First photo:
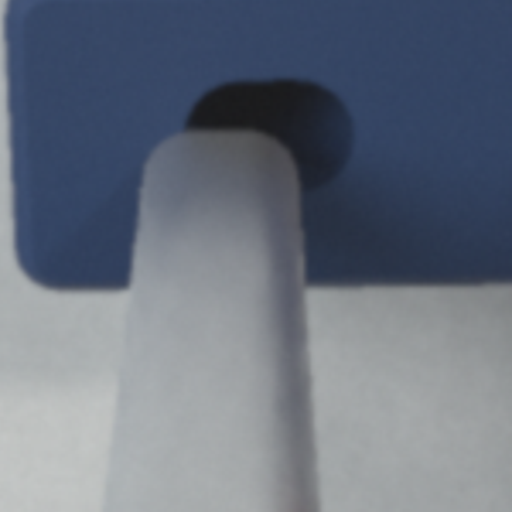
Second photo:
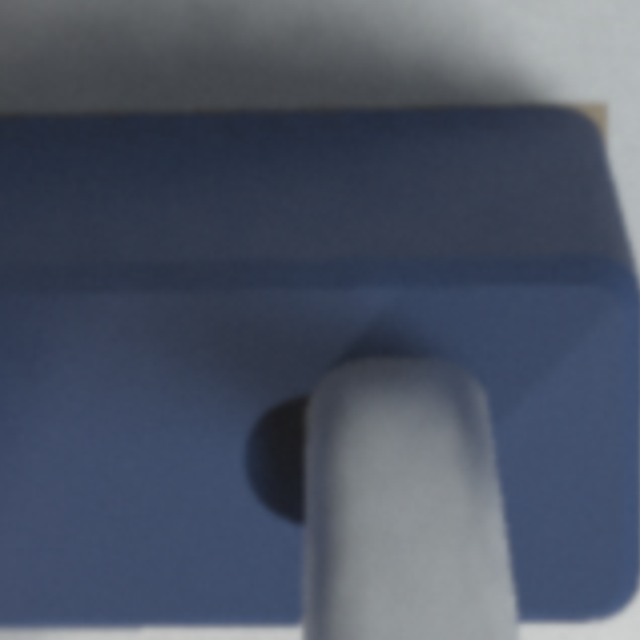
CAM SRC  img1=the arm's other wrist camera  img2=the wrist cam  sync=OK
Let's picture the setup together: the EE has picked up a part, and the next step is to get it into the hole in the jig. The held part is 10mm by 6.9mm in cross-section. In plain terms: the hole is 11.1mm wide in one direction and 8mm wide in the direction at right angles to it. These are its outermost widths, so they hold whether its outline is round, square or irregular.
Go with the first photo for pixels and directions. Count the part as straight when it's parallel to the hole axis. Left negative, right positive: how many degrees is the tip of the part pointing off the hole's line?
2°
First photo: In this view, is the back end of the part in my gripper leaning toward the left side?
Yes
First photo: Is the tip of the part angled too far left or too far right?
Too far right
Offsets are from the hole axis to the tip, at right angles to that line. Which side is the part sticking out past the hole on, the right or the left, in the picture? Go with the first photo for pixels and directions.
left
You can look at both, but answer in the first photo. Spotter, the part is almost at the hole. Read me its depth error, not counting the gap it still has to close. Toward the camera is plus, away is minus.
-2.6 mm
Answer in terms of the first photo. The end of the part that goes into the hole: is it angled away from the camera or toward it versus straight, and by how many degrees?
Away from the camera, 2°
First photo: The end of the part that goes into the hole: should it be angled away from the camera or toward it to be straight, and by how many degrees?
Toward the camera, 2°
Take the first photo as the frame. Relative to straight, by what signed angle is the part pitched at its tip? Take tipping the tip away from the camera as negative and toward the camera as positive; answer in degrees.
-2°
